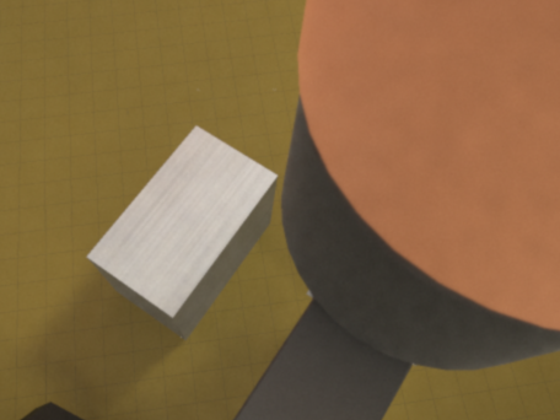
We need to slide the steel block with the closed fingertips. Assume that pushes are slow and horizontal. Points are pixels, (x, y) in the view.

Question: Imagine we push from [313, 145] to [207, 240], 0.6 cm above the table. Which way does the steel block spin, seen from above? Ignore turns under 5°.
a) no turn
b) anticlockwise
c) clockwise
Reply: a
